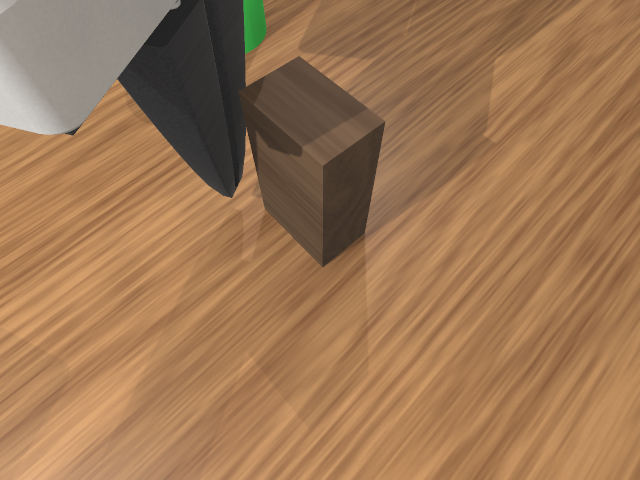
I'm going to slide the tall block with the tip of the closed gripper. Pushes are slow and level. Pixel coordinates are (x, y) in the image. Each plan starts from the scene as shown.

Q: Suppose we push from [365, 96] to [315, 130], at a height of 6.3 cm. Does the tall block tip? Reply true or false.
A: true

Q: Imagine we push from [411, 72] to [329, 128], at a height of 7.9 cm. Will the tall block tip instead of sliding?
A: Yes
